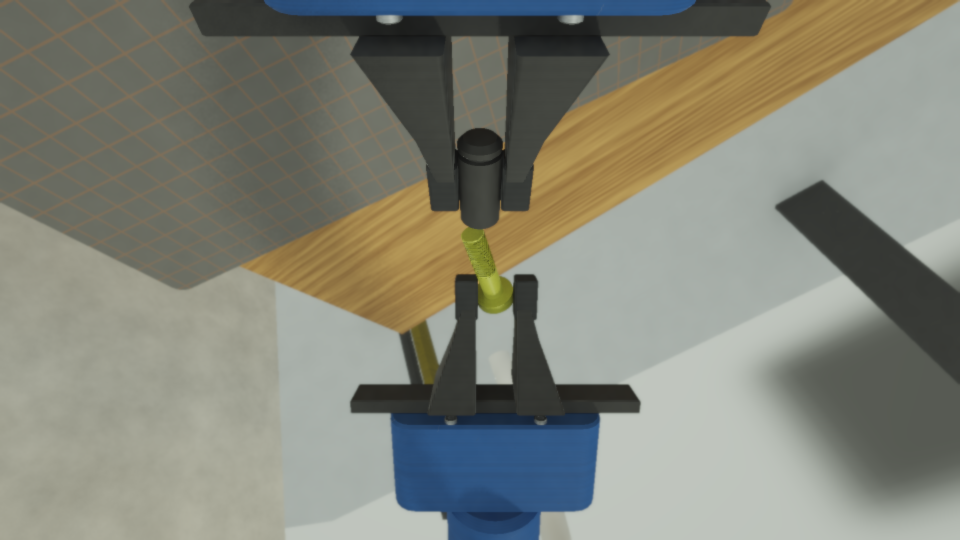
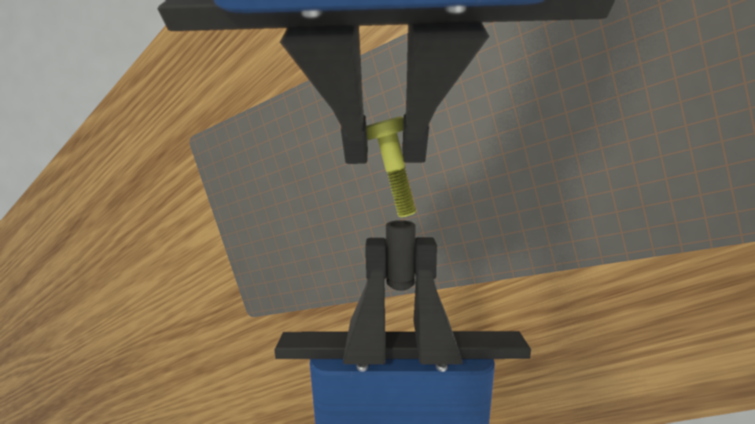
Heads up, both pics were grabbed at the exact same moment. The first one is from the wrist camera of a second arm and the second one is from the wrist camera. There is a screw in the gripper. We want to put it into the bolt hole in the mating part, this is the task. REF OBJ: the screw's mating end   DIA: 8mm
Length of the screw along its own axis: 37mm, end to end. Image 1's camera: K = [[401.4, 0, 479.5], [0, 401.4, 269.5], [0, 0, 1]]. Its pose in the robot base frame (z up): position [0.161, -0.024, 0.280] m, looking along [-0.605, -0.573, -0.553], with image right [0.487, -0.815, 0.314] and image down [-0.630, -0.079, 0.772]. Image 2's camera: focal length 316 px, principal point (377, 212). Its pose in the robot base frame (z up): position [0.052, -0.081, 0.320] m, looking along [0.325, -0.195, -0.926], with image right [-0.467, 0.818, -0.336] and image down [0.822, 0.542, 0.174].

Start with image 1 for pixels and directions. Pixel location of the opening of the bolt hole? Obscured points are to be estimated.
(479, 216)

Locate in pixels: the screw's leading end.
(472, 233)

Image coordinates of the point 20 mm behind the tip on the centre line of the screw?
(486, 271)

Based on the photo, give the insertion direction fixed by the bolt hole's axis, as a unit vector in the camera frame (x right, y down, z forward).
[0.00, -0.65, -0.76]

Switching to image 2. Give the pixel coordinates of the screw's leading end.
(407, 213)

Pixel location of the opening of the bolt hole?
(400, 224)

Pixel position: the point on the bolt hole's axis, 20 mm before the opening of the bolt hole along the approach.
(400, 176)

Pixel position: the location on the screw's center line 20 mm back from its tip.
(394, 165)

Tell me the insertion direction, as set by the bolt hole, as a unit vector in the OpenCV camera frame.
[0.02, 0.96, 0.27]

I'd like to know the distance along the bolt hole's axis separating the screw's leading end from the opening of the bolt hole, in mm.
5.1 mm

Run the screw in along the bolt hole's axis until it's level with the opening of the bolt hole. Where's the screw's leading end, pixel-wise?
(407, 225)

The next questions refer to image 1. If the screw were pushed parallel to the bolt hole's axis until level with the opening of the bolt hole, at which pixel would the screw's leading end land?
(471, 221)

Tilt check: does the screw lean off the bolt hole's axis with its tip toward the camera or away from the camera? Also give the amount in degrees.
toward, 0.4°

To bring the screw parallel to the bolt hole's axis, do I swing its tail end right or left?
left

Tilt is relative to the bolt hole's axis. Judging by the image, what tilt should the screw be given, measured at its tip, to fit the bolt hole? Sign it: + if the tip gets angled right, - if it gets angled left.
14.0°
